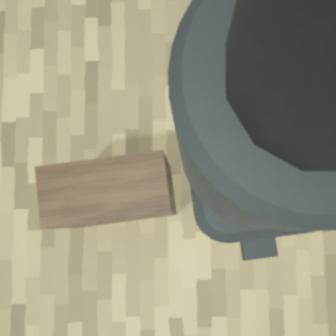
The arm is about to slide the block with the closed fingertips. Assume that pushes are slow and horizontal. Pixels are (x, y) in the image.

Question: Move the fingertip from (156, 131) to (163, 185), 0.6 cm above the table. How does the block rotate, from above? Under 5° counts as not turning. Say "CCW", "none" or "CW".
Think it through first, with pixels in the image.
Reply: In the image, it goes mostly down.
The center of mass is at (115, 193). Projected to the push's height, it's at (122, 196).
The push's line passes right of the center of mass.
Pushing down, right of the center of mass, turns it clockwise.
Answer: CW
